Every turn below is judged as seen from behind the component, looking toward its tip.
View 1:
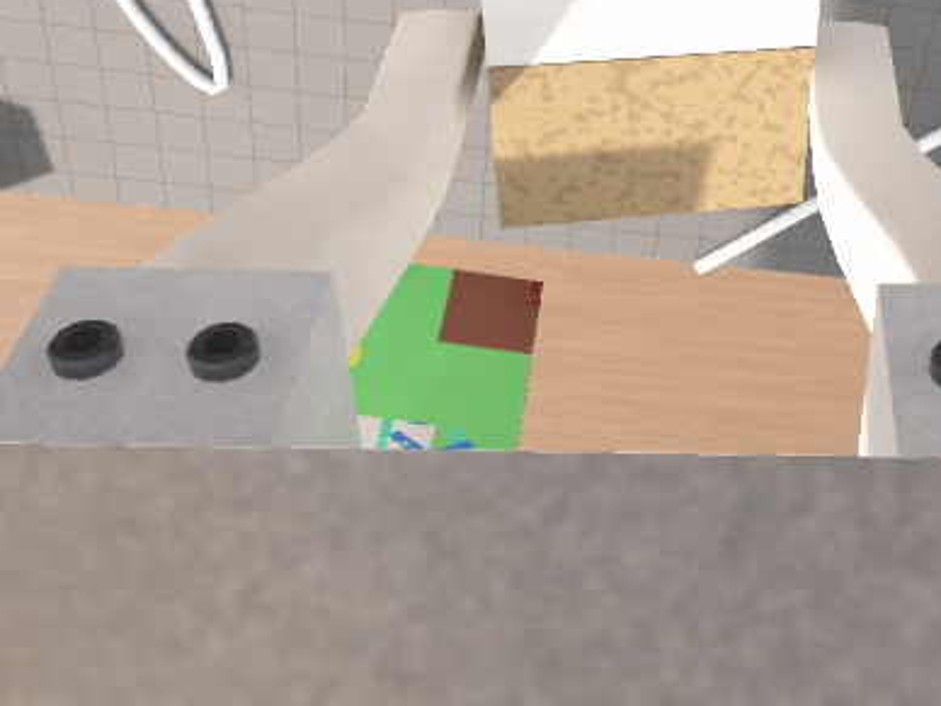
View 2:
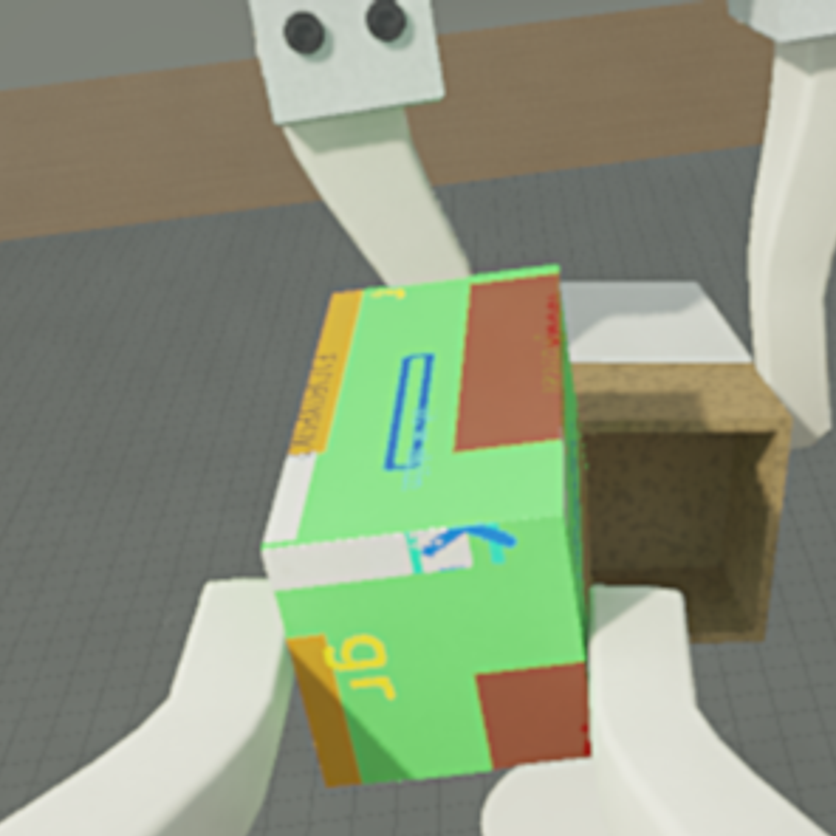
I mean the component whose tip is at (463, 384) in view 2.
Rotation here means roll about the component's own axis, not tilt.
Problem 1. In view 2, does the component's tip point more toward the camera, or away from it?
away
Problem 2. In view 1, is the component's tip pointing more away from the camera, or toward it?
toward
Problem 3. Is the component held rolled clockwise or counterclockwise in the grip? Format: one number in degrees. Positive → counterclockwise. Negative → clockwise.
9.1
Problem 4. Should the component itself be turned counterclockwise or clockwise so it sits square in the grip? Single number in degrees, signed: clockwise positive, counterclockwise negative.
9.1
